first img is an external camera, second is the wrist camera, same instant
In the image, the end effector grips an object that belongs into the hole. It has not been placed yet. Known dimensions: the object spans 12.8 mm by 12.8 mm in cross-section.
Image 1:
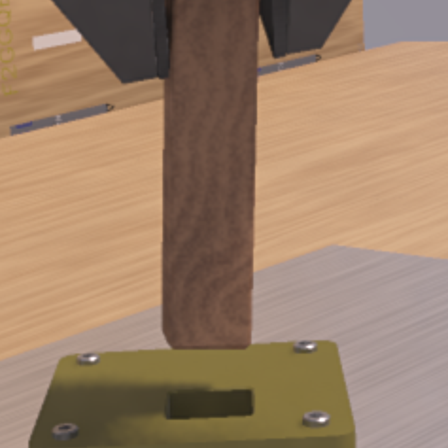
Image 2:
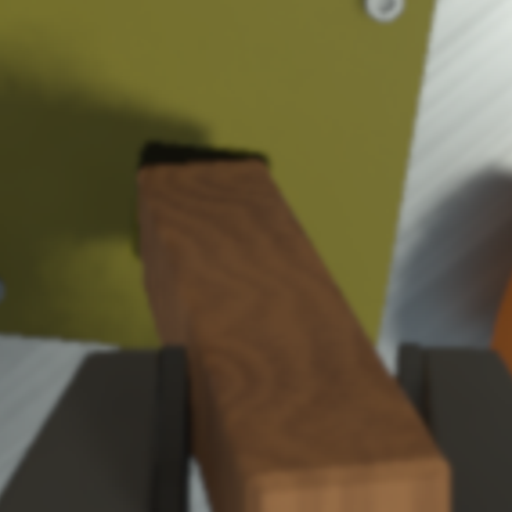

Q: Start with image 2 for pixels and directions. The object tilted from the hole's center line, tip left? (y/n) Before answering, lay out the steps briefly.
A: Tip at x=203, y=223
50 mm back along its center line: x=288, y=421
If it were straight, that would be at x=226, y=465
The difference has a component of 66.1 px right
At about 13.55 px/mm, that's 66.1 / 13.55 = 4.9 mm
Its back end leans asin(4.9 / 50) = 6° that way, so its tip points left
Answer: yes

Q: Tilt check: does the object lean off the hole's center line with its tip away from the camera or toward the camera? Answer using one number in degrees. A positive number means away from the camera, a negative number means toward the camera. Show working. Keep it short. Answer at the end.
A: Tip at x=203, y=223
50 mm back along its center line: x=288, y=421
If it were straight, that would be at x=226, y=465
The difference has a component of 35.0 px toward the camera
At about 11.99 px/mm, that's 35.0 / 11.99 = 2.9 mm
Its back end leans asin(2.9 / 50) = 3° that way, so its tip points away from the camera
Answer: 3

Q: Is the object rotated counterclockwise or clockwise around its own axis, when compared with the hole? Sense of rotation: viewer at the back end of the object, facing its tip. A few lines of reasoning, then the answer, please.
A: Across its tip, its midline runs from x=148, y=227 to x=257, y=220
Matched to the hole, that would run from x=148, y=219 to x=257, y=227
So it's rolled about 8° counterclockwise
Answer: counterclockwise

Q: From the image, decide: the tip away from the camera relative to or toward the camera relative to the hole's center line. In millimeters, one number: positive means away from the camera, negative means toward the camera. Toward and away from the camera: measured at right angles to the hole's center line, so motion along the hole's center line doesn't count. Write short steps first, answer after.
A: Image 2: tip at x=203, y=223, hole at x=199, y=207
Image 1: tip at x=205, y=341, hole at x=209, y=402
Let g be the gap along the axis, d the offset away from image 2's camera, and s the offset to the right in image 2
s ≈ 0.3 mm
In image 2 it looks 1.7 mm out along the axis: 0.35 g + 0.94 d = 1.7
In image 1 it looks 9.5 mm out along the axis: 0.94 g - 0.33 d + 0.05 s = 9.5
Solving: g = 9.5 mm, d = -1.7 mm
Answer: -1.7

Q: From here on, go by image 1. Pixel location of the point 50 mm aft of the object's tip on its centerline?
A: x=210, y=15

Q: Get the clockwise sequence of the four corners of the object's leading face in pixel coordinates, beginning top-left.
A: x=166, y=334, x=235, y=333, x=245, y=349, x=173, y=350

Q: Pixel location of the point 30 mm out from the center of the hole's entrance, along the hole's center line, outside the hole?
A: x=196, y=216

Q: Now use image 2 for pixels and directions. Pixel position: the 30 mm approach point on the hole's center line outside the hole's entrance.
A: x=209, y=324

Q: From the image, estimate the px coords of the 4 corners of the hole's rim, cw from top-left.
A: x=142, y=140, x=270, y=154, x=253, y=271, x=129, y=259

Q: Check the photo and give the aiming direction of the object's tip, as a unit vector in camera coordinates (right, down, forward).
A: [-0.17, -0.32, 0.93]

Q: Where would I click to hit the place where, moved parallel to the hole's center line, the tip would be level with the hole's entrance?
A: x=200, y=191

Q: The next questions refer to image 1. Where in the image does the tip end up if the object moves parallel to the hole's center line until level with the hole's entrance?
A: x=209, y=398

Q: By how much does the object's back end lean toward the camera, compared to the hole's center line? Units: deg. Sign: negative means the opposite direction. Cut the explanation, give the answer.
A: -4

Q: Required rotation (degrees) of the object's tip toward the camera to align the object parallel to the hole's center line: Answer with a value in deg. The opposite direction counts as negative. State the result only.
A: -4

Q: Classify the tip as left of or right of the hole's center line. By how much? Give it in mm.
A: 0.0 mm
